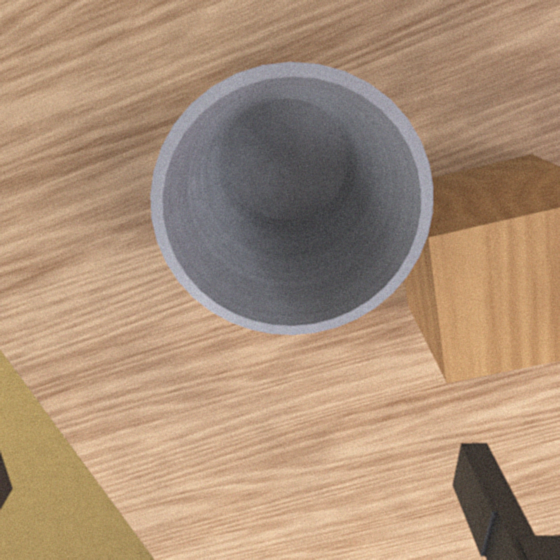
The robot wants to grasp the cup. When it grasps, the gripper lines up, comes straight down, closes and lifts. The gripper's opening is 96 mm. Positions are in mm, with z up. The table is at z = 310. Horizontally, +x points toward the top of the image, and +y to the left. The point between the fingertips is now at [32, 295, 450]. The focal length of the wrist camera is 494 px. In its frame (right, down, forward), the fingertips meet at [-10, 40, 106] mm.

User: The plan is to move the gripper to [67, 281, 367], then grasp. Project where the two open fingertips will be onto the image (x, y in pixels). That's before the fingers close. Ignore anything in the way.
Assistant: [144, 198] and [433, 196]

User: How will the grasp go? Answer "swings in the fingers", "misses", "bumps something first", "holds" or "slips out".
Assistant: holds

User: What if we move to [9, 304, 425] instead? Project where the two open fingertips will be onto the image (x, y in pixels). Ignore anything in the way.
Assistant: [39, 459] and [383, 456]
